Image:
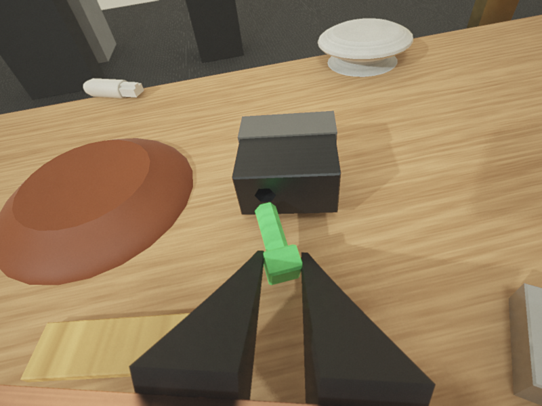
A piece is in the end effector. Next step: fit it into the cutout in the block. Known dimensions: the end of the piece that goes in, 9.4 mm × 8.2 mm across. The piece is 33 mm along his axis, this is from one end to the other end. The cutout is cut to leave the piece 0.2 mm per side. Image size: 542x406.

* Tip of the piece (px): [265, 207]
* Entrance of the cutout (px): [265, 195]
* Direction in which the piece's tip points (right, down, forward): [-0.26, -0.83, 0.50]
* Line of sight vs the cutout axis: 46°
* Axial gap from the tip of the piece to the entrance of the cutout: 4.7 mm
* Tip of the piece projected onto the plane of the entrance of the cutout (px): [265, 200]
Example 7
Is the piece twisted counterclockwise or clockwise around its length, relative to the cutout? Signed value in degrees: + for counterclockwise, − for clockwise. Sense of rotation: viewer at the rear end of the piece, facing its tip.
-5
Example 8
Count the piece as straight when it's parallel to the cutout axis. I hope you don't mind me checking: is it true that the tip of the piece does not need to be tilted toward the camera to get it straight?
Yes
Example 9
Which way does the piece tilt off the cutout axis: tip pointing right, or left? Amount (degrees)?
Left, 19°
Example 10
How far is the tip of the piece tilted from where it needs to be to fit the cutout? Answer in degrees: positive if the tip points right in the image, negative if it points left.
-19°
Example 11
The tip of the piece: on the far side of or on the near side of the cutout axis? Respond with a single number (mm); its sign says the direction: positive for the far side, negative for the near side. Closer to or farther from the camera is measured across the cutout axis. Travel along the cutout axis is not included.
3.0
